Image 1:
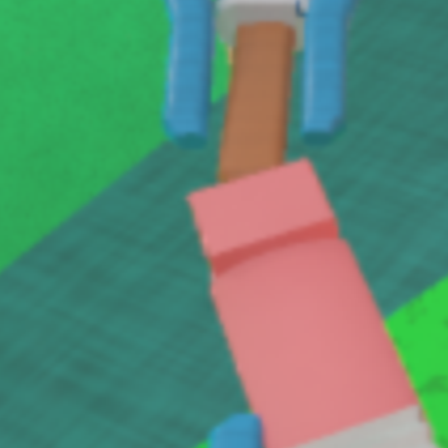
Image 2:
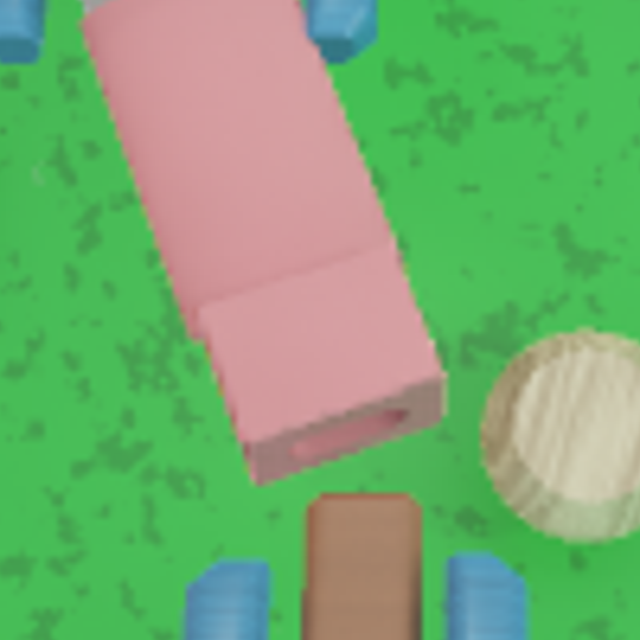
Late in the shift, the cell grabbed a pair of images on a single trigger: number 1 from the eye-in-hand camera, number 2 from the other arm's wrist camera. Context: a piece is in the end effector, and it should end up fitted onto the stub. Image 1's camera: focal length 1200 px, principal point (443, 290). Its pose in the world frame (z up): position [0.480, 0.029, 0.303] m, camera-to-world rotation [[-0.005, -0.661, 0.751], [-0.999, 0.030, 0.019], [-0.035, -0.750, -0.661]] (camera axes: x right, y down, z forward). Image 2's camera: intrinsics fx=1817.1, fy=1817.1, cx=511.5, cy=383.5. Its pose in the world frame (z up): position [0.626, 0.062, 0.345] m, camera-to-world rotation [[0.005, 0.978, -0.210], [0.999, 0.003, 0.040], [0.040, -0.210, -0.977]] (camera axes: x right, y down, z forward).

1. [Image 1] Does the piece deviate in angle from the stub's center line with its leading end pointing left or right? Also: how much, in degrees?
18.9° left

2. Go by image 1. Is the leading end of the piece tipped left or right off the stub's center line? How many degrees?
18.9° left

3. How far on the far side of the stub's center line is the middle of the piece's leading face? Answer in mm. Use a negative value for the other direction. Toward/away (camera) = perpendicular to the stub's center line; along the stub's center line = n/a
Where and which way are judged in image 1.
-1.3

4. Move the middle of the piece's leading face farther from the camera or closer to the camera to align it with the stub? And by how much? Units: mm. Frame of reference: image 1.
1.3 mm farther

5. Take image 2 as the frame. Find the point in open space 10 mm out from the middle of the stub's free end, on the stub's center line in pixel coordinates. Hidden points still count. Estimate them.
(367, 374)

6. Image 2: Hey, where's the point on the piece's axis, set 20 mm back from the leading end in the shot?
(262, 206)

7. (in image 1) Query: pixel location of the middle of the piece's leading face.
(255, 205)

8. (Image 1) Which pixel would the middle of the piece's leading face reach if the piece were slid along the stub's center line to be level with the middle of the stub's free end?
(258, 177)

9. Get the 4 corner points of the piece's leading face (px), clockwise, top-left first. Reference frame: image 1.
(186, 193), (308, 156), (319, 217), (204, 253)

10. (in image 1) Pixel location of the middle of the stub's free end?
(249, 183)

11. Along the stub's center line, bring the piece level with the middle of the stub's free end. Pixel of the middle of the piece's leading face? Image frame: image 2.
(346, 491)

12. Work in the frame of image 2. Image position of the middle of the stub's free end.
(364, 496)

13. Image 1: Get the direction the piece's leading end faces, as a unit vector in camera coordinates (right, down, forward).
[-0.36, -0.70, 0.62]

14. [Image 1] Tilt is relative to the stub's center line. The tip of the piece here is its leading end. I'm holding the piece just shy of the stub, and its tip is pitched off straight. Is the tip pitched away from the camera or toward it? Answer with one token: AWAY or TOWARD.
AWAY

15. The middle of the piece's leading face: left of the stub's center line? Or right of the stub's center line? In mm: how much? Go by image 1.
1.0 mm right

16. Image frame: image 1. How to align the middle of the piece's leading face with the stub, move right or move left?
left

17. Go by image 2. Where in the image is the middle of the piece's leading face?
(348, 433)

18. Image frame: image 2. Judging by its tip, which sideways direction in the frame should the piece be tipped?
Left
